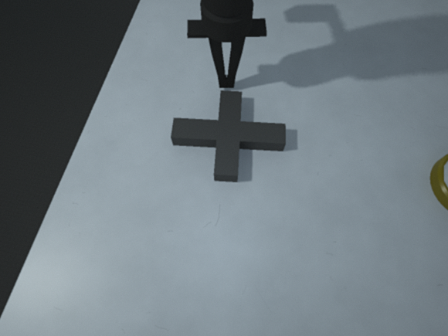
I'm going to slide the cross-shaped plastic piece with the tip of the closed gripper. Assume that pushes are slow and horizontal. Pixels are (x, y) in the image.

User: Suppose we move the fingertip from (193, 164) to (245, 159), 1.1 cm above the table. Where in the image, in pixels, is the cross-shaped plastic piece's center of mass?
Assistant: (228, 134)

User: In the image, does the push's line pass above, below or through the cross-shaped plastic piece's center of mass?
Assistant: Below it

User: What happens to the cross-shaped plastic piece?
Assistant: It slides, and turns counterclockwise by about 35° (seen from above).
